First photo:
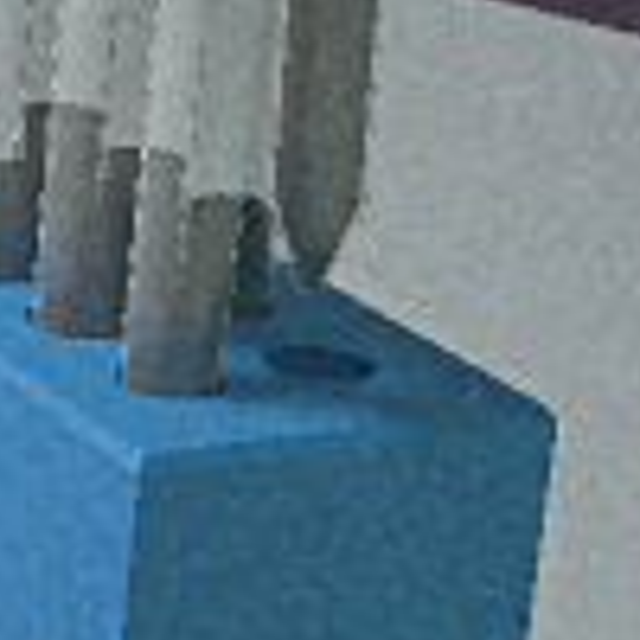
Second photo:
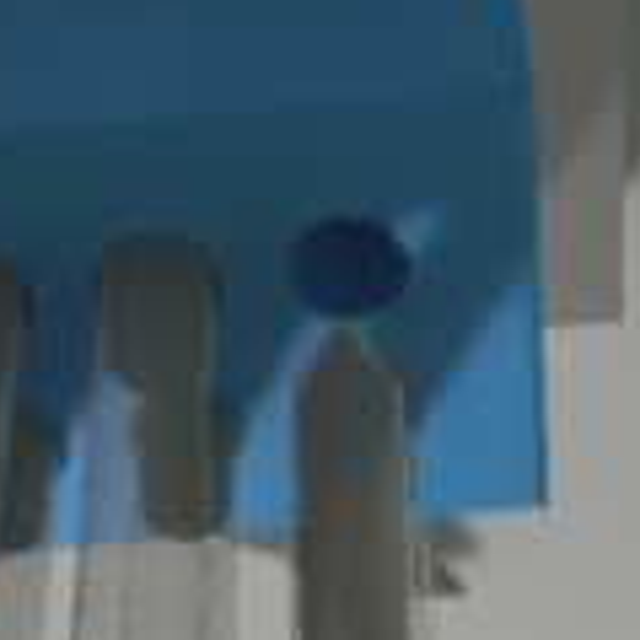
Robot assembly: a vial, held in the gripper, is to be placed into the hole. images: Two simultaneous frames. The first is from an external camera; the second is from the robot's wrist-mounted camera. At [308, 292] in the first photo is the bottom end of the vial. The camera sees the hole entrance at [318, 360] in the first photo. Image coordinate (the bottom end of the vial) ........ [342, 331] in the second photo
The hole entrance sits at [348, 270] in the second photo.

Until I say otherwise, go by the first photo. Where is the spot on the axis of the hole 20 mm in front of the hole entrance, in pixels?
[343, 142]
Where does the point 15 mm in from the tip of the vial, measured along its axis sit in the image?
[322, 128]
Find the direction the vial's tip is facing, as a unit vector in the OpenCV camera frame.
[-0.01, 0.95, 0.32]
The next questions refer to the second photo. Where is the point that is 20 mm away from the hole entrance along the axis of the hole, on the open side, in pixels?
[355, 430]
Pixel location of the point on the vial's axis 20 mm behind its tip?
[349, 508]
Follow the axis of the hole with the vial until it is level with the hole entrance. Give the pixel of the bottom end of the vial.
[340, 284]
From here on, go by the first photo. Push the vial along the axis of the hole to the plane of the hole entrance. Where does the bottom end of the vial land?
[301, 359]
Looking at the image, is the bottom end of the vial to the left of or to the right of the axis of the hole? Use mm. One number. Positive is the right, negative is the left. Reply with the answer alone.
-1.5
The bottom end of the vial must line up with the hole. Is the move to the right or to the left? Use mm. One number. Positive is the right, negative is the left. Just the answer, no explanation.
1.5
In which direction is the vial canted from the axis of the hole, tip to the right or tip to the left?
right
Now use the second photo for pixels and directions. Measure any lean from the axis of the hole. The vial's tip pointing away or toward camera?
toward
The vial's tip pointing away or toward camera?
toward
